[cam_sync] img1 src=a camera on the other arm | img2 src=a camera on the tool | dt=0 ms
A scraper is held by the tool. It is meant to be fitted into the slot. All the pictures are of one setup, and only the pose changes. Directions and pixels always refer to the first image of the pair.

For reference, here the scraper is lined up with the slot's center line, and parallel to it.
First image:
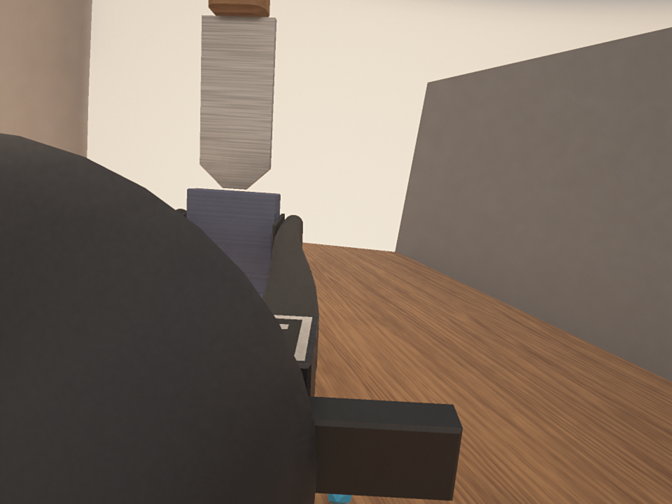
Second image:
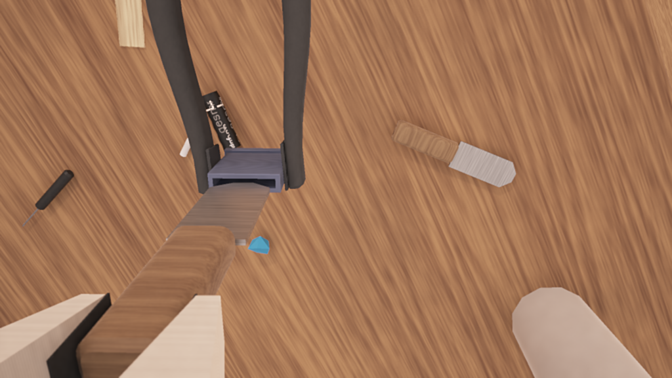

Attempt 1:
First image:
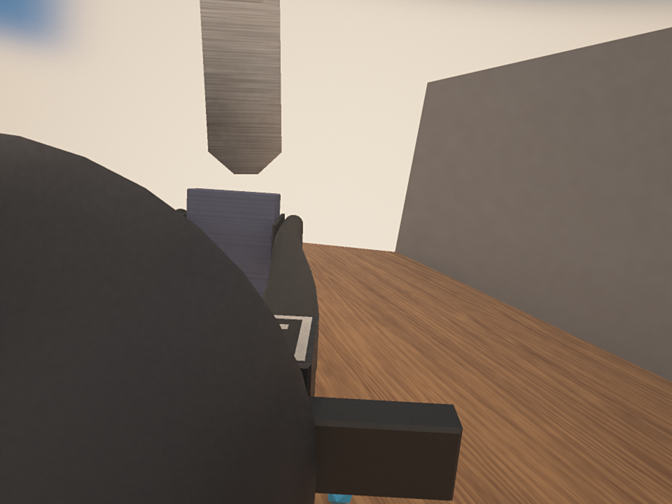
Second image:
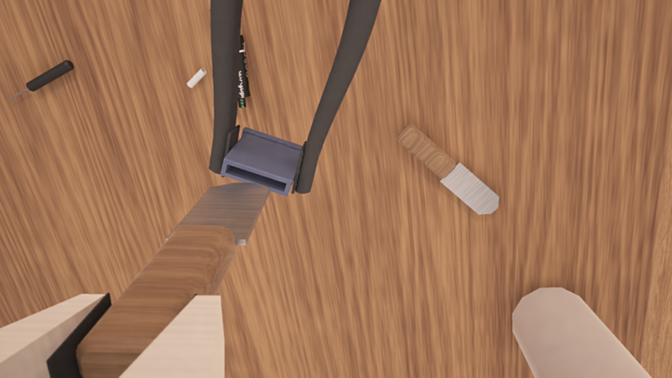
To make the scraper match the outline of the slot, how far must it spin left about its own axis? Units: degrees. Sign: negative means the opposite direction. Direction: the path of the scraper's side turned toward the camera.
18
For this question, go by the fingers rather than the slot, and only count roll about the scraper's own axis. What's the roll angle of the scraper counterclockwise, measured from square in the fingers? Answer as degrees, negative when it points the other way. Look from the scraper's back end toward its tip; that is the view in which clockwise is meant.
0
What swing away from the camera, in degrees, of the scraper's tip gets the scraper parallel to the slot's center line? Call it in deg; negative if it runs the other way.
-6
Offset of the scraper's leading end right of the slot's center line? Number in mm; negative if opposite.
4.0
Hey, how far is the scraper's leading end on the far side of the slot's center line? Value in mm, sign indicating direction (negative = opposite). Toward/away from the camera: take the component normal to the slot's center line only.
0.1
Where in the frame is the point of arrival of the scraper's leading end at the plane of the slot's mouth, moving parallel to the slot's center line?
(245, 191)
